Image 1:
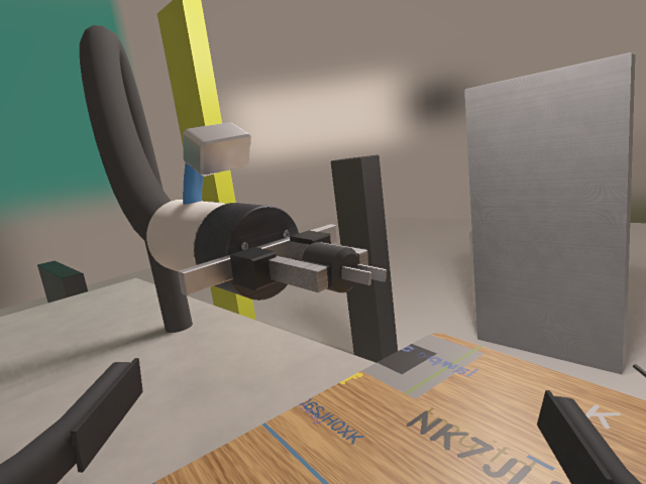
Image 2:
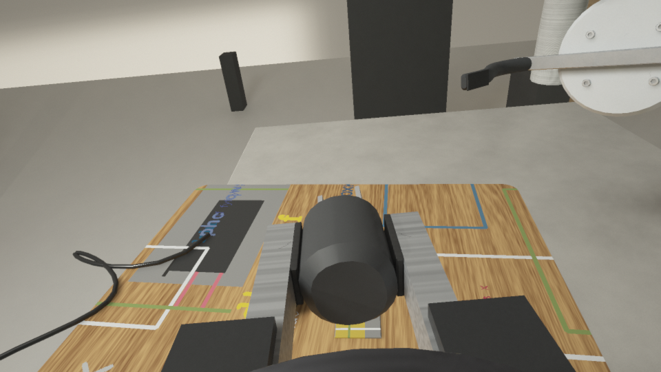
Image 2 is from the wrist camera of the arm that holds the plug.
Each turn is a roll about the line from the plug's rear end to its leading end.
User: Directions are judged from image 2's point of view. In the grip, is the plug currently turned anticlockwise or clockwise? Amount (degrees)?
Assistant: anticlockwise, 11 degrees

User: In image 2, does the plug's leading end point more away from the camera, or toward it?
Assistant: away

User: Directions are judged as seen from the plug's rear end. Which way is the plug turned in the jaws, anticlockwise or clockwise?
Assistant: anticlockwise

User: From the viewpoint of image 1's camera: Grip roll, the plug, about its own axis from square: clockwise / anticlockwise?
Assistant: clockwise

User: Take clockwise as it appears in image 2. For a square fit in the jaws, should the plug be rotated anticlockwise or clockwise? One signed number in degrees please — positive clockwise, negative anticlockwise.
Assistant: 11
